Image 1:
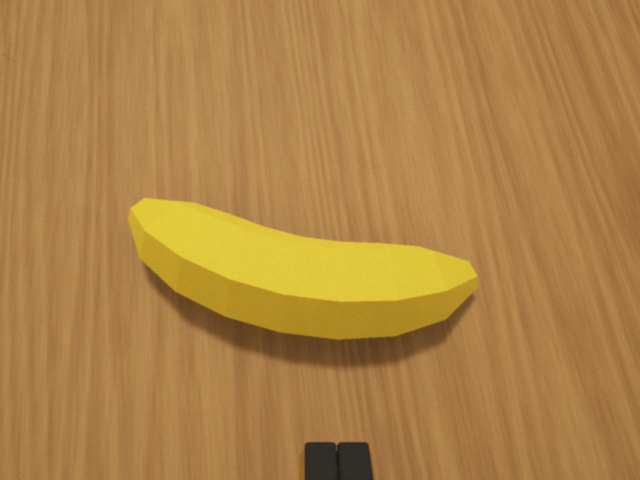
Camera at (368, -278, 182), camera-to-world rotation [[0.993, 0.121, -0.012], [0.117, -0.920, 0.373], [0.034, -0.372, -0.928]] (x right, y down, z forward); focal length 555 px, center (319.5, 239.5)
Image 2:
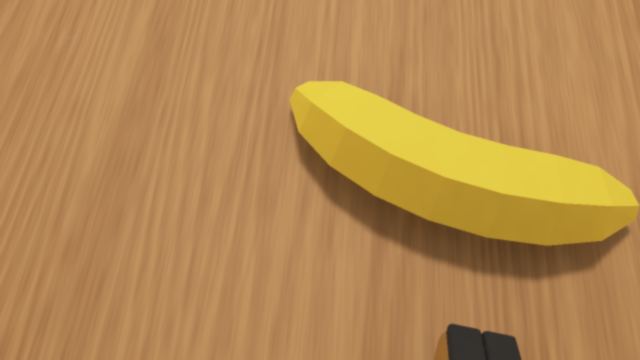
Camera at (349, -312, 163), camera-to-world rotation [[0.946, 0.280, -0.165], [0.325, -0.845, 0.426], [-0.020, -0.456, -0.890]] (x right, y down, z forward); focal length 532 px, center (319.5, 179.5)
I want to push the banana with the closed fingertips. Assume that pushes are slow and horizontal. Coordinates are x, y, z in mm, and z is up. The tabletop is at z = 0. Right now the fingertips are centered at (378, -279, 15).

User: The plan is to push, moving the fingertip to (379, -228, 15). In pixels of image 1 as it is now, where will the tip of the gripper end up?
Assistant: (356, 294)

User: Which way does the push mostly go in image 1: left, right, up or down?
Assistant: up

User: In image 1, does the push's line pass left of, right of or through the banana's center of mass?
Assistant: Right of it

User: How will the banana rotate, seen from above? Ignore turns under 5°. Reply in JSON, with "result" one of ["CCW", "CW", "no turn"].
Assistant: {"result": "CCW"}

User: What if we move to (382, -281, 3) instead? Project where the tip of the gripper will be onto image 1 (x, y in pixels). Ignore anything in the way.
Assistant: (346, 477)
